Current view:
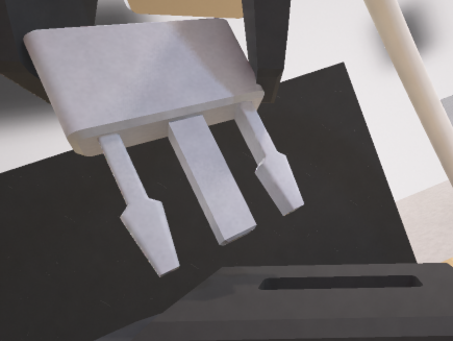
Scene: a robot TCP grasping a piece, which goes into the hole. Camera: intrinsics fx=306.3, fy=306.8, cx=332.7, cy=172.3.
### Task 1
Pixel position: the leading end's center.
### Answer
(238, 237)
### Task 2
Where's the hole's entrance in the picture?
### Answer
(340, 282)
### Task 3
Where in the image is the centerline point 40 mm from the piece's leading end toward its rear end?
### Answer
(147, 48)
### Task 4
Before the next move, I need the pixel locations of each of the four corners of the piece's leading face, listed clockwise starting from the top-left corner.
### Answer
(159, 275), (305, 203), (294, 210), (159, 277)
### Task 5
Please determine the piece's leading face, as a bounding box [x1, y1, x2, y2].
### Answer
[159, 203, 305, 277]
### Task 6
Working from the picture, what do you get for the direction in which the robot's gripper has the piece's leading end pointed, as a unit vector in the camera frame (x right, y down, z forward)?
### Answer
[0.47, 0.88, -0.09]
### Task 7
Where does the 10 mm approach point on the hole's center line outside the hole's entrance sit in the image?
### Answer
(339, 229)
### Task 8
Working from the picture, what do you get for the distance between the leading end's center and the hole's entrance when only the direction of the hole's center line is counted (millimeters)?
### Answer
10 mm
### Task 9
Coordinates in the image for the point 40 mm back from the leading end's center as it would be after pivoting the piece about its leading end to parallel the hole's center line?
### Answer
(236, 17)
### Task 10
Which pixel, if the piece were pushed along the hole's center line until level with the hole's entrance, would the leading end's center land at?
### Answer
(239, 291)
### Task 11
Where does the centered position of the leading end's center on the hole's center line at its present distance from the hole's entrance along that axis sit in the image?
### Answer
(339, 231)
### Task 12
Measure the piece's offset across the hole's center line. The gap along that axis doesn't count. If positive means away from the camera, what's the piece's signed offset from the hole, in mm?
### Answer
-2 mm
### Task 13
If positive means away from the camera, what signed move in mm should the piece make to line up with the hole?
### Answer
+2 mm
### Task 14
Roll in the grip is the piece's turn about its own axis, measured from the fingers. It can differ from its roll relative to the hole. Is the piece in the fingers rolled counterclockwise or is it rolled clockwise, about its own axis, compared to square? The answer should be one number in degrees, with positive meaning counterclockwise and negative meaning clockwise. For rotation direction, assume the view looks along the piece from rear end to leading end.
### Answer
13
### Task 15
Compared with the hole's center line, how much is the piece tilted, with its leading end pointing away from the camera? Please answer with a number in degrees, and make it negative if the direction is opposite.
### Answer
-8
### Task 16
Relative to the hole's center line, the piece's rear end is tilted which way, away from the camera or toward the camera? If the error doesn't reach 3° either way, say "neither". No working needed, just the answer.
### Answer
away
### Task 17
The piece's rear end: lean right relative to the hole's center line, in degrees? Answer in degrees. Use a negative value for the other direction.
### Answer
-26
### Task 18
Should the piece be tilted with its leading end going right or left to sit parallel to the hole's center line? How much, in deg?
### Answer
left, 26°
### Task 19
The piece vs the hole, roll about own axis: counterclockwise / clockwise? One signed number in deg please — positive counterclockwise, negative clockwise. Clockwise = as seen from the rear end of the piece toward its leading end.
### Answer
32
